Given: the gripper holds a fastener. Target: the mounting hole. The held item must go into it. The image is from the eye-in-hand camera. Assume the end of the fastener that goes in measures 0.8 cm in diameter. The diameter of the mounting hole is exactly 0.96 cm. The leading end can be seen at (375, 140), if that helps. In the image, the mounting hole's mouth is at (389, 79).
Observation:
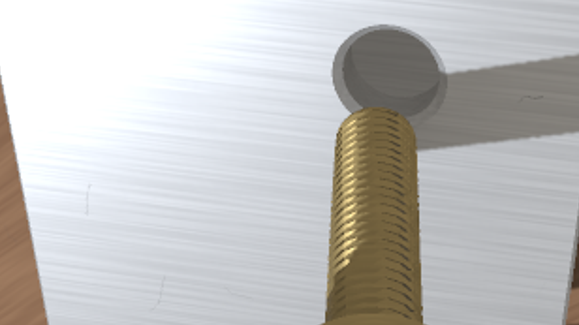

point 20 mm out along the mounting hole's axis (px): (345, 193)
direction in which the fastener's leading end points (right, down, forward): [0.01, -0.66, 0.75]
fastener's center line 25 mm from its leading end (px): (374, 303)
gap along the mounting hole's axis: 4 mm
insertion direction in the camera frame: [0.20, -0.65, 0.74]
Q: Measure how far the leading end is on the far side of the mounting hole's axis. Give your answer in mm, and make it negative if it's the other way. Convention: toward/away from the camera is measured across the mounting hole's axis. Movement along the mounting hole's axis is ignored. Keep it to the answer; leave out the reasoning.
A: +5
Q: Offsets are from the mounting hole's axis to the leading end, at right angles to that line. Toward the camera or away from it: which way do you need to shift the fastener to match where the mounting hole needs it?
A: Toward
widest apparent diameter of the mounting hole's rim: 100 px
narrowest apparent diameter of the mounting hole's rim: 87 px
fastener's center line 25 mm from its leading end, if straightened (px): (316, 298)
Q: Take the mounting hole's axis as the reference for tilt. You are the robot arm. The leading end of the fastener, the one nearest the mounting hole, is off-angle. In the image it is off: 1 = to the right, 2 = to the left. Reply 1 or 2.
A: 2
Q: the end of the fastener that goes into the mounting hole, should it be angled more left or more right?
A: right
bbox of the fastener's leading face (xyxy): [336, 105, 415, 174]
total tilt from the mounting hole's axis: 10.9 degrees
